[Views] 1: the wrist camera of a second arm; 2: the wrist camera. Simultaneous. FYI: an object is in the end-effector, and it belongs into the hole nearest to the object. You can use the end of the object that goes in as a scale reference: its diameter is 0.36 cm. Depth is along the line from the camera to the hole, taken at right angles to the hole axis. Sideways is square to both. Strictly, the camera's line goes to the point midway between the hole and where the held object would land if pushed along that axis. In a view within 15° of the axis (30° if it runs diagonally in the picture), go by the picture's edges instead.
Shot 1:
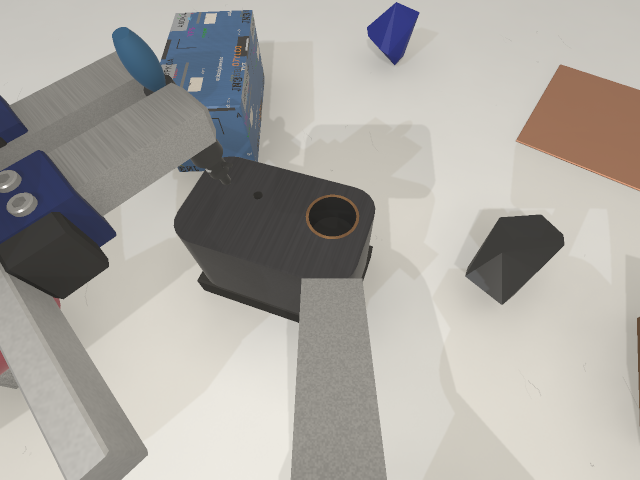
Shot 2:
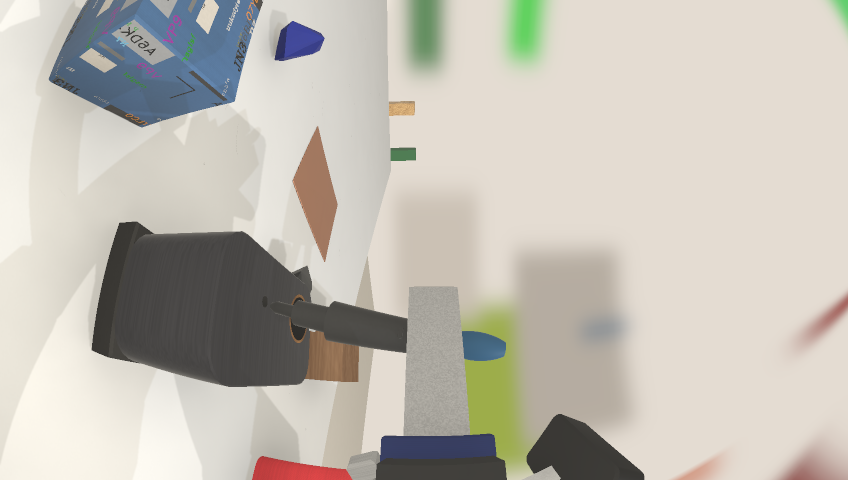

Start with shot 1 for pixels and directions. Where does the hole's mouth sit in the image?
x=257, y=195

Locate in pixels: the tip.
x=228, y=183

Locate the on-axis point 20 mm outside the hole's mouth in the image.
x=247, y=160

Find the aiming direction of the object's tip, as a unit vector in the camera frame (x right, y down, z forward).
[0.13, 0.36, 0.93]

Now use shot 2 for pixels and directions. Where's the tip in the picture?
x=271, y=305

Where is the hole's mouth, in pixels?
x=265, y=301

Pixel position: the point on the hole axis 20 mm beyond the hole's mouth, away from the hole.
x=322, y=304

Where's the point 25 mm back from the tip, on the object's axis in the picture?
x=352, y=325

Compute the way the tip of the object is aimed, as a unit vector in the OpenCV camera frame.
[-0.99, -0.14, 0.10]

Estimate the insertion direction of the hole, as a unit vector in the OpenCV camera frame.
[-1.00, 0.01, -0.02]

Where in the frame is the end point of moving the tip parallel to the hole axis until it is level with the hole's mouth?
x=249, y=304

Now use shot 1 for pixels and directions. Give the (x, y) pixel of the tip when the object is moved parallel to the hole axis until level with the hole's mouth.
x=232, y=195

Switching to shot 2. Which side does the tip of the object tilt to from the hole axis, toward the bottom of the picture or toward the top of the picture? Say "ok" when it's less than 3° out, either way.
Up

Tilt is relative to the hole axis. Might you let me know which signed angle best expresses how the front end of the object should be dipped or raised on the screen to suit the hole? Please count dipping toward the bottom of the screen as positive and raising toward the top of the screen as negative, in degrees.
+10°

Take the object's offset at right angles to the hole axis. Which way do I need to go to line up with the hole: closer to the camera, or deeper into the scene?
Deeper into the scene.

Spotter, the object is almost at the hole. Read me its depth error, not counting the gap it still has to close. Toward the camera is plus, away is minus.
+10 mm

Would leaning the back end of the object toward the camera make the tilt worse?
Yes

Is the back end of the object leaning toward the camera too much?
Yes
